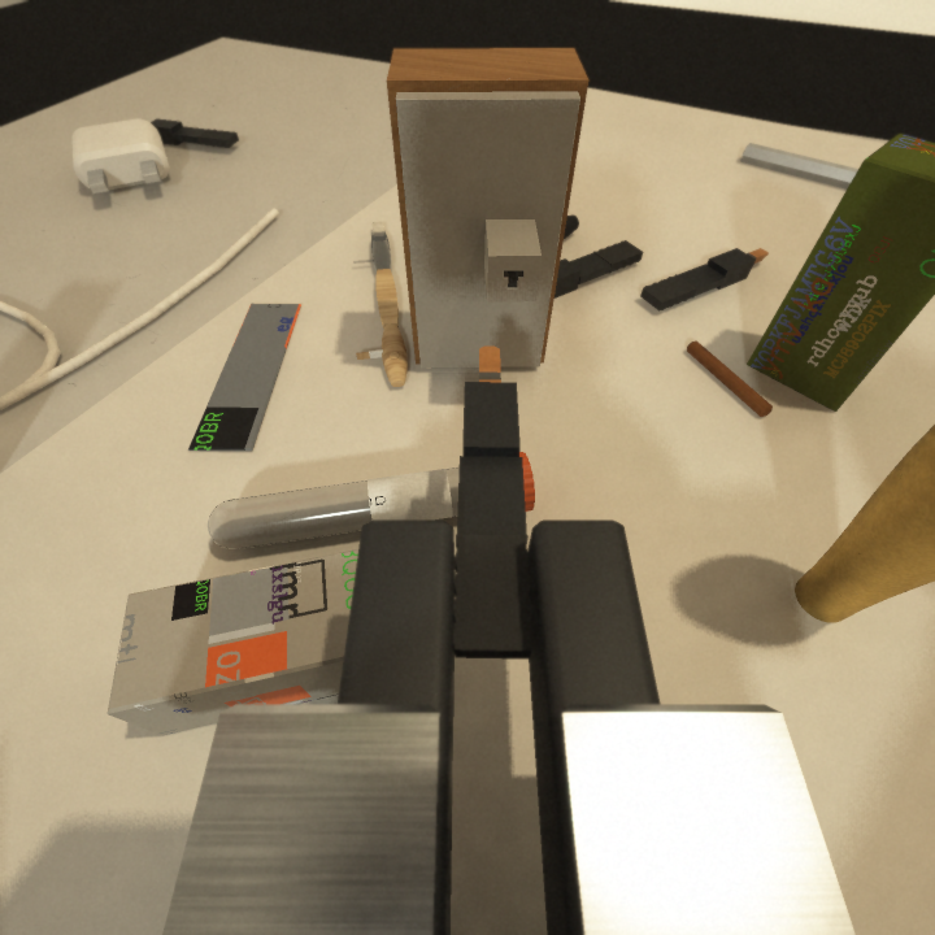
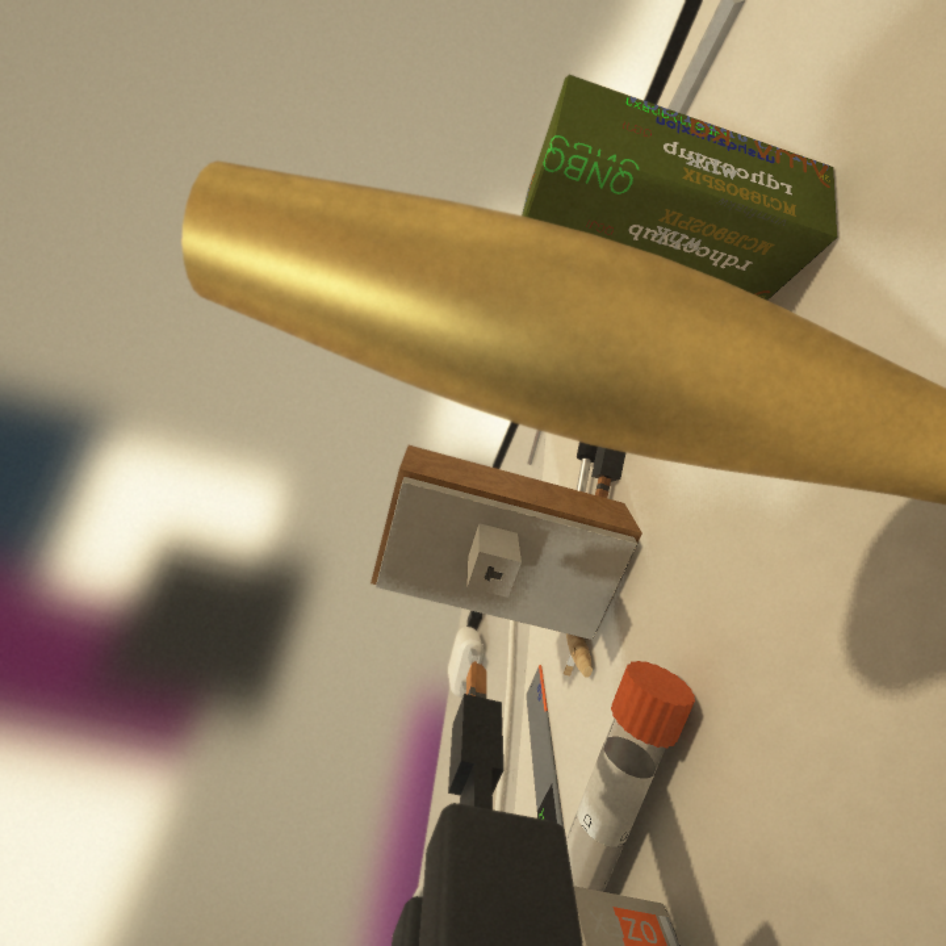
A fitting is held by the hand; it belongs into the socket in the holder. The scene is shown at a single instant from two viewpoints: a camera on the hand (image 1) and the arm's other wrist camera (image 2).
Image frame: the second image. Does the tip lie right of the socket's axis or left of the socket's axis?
Left
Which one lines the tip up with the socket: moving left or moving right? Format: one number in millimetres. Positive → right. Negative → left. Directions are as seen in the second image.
4.6
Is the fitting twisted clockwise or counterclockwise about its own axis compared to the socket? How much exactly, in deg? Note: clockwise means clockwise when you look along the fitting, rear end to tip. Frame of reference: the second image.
0°
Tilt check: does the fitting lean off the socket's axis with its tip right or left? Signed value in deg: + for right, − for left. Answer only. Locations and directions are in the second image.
1
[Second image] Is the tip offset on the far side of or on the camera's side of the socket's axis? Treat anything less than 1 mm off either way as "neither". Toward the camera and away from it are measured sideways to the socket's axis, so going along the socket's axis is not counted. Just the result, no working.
Far side
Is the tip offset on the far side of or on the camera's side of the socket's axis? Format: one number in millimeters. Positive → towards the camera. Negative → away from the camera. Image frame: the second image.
-5.8
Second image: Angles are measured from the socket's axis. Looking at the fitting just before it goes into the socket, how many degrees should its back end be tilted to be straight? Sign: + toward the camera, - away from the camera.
+2°
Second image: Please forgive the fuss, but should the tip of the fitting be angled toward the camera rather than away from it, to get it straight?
No
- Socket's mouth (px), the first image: [513, 279]
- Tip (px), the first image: [489, 349]
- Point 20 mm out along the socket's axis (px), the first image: [519, 333]
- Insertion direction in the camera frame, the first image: [-0.02, -0.80, 0.60]
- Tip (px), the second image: [477, 664]
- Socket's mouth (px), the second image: [493, 575]
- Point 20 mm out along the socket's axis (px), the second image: [496, 621]
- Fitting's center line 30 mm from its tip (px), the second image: [475, 789]
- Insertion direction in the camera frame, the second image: [0.01, -0.38, 0.92]
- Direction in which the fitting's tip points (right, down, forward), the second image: [0.02, -0.41, 0.91]
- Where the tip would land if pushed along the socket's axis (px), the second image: [477, 592]
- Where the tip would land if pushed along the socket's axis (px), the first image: [484, 269]
